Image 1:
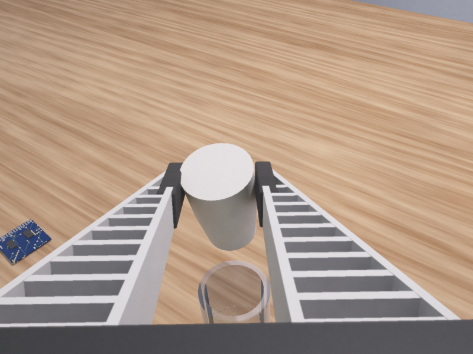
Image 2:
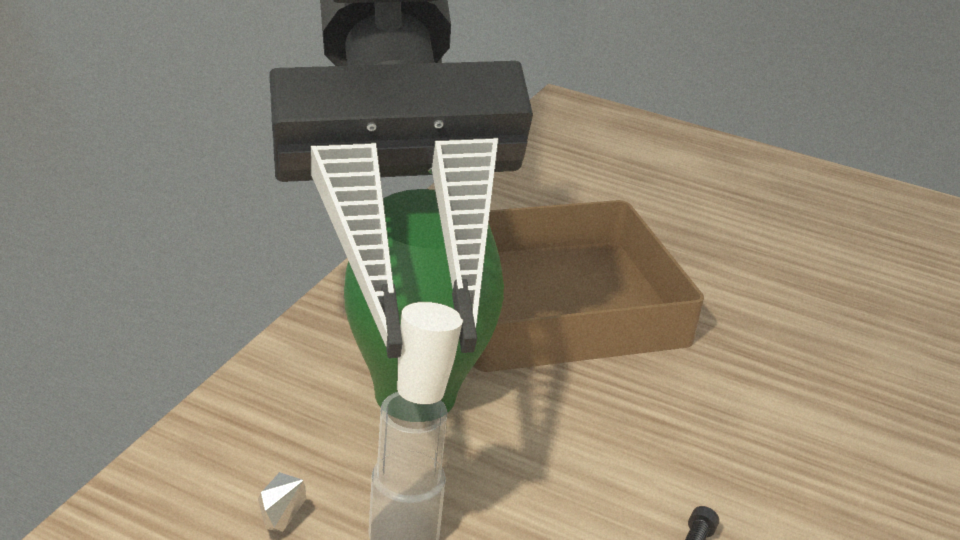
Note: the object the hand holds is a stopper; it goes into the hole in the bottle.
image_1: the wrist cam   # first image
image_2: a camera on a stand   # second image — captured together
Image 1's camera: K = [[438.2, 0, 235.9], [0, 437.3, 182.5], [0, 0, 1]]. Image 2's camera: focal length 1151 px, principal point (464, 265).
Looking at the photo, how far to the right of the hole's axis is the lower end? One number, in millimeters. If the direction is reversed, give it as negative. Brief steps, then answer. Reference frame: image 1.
Lower end at (231, 229), hole at (233, 289)
Gap along the axis ≈ 24.4 mm
Pushed straight in, it lands at (234, 262)
Its miss has a component of 2.9 px to the right
Scale that way ≈ 2.13 px/mm
Offset = 2.9 / 2.13 = 1.4 mm
=> 1.4
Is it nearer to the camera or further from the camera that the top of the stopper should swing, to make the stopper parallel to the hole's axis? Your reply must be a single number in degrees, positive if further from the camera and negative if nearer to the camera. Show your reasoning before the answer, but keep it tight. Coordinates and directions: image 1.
Lower end at (231, 229)
30 mm back along its center line: (220, 187)
If it were straight, that would be at (227, 179)
The difference has a component of 6.5 px nearer to the camera
At about 1.72 px/mm, that's 6.5 / 1.72 = 3.8 mm
Its top leans asin(3.8 / 30) = 7° that way, so its lower end points further from the camera
=> 7
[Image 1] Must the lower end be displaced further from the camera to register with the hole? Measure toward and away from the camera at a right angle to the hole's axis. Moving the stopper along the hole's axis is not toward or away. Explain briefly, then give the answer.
Image 1: lower end at (231, 229), hole at (233, 289)
Image 2: lower end at (420, 391), hole at (414, 410)
Let g be the gap along the axis, d the offset away from image 1's camera, and s the offset to the right in image 1
s ≈ 1.4 mm
In image 1 it looks 25.9 mm out along the axis: 0.55 g + 0.83 d = 25.9
In image 2 it looks 9.1 mm out along the axis: 0.76 g - 0.63 d - 0.16 s = 9.1
Solving: g = 24.6 mm, d = 14.9 mm
=> No
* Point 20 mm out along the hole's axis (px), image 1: (231, 262)
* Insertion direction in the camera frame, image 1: [0.05, 0.73, 0.68]
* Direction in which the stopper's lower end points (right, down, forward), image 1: [0.13, 0.63, 0.77]
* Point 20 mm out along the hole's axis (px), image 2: (416, 379)
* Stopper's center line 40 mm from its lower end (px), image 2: (432, 317)
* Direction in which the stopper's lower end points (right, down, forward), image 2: [-0.15, 0.90, 0.41]
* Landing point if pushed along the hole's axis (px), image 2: (417, 430)
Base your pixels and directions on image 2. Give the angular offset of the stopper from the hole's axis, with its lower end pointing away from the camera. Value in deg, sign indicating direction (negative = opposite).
-8
